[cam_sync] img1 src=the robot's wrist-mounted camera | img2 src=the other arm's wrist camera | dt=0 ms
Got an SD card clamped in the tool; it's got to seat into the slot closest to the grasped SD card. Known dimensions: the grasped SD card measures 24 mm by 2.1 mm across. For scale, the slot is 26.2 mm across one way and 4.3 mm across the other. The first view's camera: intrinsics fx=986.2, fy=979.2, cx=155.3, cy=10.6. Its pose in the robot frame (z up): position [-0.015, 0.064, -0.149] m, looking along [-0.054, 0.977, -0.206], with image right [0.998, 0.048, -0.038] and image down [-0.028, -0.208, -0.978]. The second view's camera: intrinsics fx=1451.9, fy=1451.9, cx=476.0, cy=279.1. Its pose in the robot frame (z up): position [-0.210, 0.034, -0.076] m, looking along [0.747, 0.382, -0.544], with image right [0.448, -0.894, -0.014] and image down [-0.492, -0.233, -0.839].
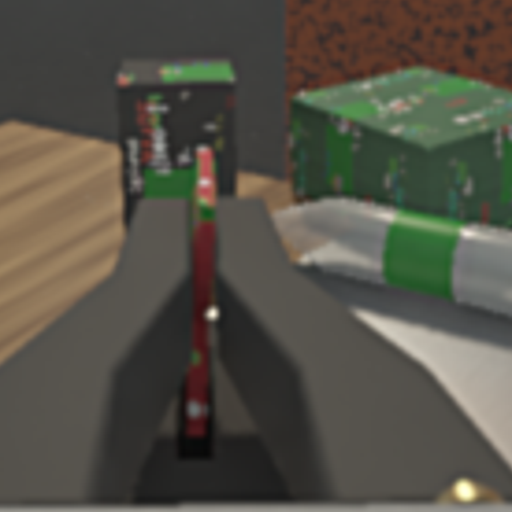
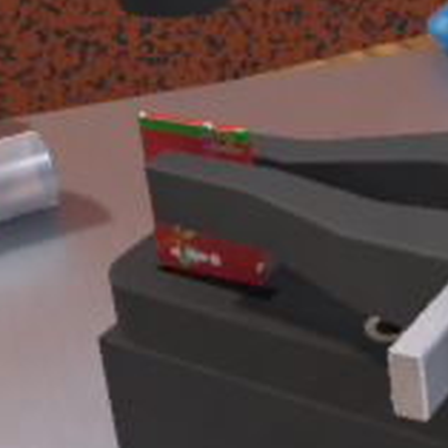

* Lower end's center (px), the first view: [195, 387]
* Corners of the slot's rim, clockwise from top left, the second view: [157, 267], [170, 257], [279, 288], [267, 299]
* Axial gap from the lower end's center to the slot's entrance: 1 mm
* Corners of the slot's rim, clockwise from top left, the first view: [181, 348], [209, 347], [211, 457], [177, 457]
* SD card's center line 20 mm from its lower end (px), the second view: [200, 180]
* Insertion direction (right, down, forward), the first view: [0.04, 0.98, 0.21]
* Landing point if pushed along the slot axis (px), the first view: [195, 392]

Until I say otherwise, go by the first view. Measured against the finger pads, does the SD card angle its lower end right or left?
Left

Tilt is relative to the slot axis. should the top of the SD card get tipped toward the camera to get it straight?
yes
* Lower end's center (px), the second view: [212, 272]

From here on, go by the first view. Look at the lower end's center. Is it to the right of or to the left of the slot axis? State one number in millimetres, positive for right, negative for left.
0
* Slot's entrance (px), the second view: [217, 277]
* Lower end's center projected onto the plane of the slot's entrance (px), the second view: [212, 276]
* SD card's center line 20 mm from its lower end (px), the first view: [202, 255]
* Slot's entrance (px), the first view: [195, 397]
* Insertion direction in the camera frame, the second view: [0.01, 0.84, 0.54]

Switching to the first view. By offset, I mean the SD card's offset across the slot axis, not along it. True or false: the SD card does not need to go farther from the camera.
True

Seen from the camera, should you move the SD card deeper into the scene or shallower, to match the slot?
Shallower

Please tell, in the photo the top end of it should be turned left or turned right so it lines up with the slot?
left

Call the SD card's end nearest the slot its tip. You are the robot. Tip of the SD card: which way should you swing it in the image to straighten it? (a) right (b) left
a
